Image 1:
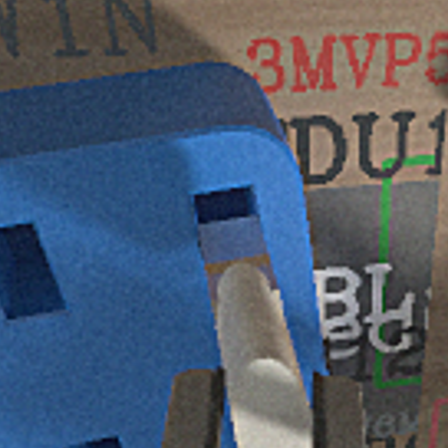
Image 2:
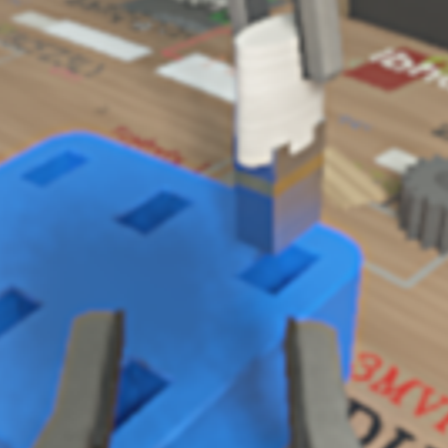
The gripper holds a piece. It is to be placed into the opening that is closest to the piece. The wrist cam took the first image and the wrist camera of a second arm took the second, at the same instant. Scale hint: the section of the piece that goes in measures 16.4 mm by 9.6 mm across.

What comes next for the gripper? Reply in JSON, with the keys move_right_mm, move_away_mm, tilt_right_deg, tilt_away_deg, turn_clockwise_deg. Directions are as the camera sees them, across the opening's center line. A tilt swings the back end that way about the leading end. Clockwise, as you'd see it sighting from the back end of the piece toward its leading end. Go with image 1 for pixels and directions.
{"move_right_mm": 0.1, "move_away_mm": -0.2, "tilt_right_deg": 1, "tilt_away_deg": 0, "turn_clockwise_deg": 0}

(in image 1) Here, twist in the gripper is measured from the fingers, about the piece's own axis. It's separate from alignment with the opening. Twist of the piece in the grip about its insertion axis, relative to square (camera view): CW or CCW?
CCW

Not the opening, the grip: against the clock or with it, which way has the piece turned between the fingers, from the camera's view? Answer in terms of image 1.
against
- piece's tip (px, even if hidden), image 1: (236, 262)
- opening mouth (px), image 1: (230, 237)
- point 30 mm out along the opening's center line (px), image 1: (253, 331)
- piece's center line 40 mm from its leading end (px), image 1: (270, 412)
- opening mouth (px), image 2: (279, 264)
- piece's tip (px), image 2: (279, 230)
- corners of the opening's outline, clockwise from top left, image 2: (235, 275), (283, 238), (321, 254), (274, 293)
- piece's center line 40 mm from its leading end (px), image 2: (283, 48)
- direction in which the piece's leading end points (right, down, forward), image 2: [-0.04, 0.72, 0.70]
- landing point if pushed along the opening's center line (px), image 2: (278, 264)
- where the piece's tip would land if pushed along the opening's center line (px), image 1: (230, 238)

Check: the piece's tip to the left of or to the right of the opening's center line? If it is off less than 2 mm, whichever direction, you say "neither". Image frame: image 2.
neither

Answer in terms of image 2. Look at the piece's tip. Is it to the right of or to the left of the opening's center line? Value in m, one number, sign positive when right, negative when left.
-0.0002
